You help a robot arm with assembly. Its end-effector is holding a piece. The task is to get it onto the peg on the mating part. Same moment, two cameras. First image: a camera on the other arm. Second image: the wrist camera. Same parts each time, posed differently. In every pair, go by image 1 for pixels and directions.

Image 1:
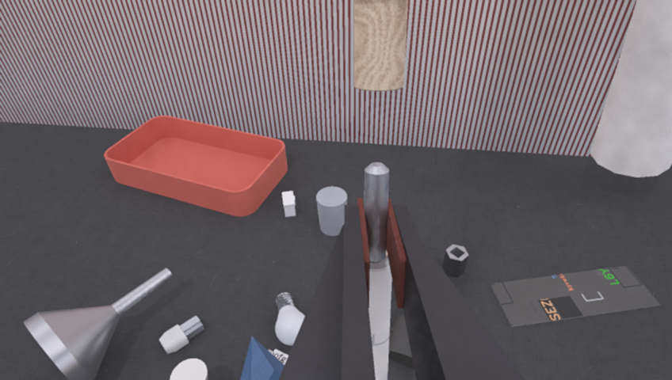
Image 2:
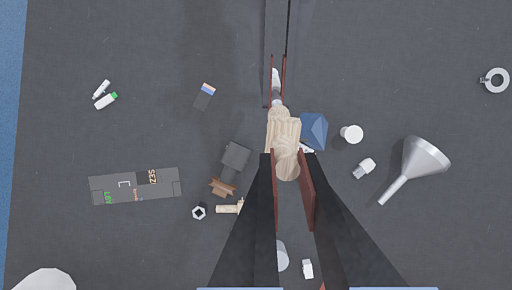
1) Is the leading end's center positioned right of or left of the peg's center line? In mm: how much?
0.0 mm
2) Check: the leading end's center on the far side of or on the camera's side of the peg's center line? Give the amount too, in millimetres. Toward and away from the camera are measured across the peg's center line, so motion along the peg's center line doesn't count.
0.0 mm
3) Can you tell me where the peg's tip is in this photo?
(377, 164)
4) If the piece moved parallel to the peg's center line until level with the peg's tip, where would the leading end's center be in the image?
(377, 164)

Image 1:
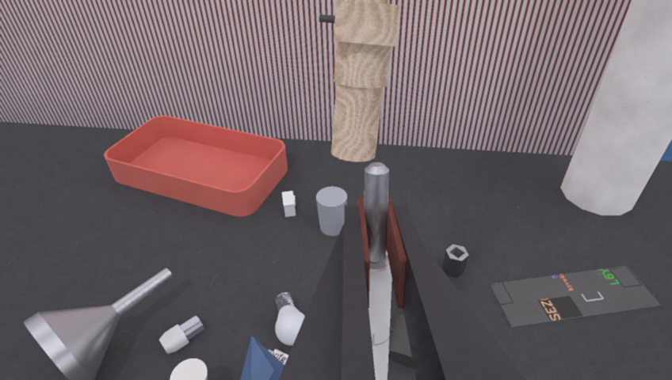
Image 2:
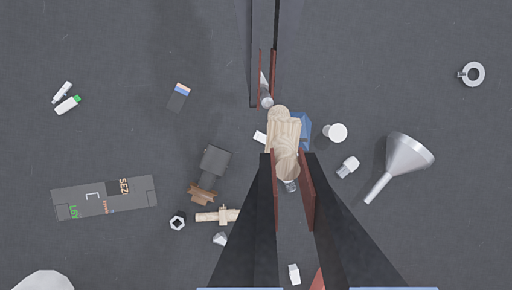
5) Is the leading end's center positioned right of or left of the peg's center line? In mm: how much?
7.4 mm left
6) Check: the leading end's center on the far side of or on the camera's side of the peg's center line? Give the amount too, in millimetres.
6.6 mm to the far side
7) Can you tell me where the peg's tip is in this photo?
(377, 164)
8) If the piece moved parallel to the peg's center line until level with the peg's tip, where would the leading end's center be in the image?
(353, 157)

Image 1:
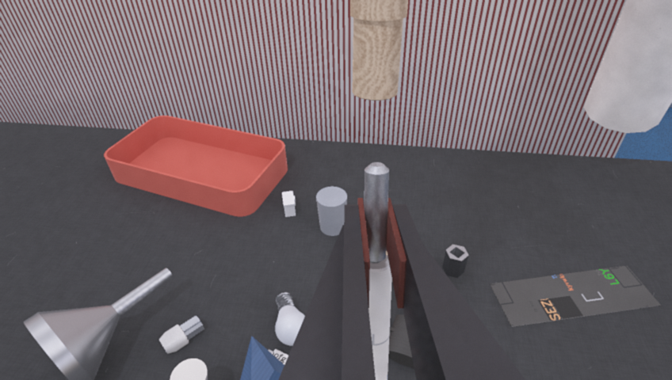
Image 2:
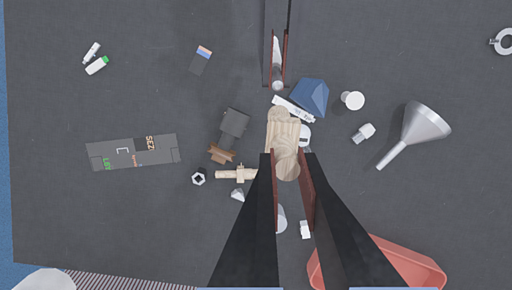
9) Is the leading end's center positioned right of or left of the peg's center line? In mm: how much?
1.1 mm left
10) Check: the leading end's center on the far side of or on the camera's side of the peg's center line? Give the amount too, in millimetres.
11.1 mm to the far side
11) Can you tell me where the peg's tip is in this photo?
(377, 164)
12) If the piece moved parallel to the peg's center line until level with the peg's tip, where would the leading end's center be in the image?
(373, 152)
